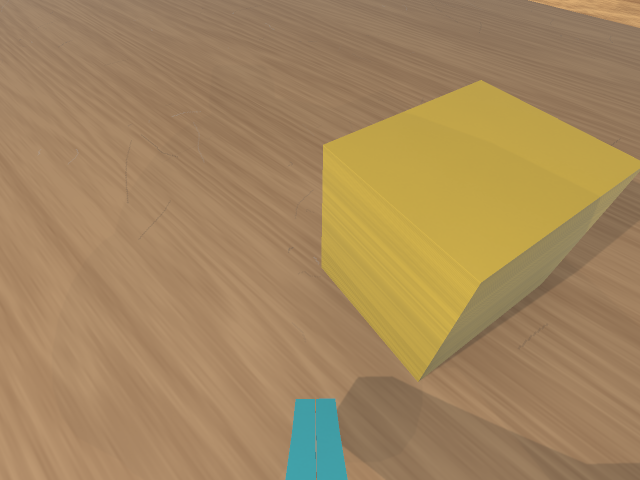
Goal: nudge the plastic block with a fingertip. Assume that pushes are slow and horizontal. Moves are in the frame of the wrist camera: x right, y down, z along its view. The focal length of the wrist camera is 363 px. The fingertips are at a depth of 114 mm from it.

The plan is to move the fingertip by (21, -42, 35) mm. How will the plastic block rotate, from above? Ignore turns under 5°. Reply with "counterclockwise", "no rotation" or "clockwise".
clockwise

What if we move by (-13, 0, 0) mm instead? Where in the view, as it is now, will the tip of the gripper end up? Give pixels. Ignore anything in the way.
(274, 417)
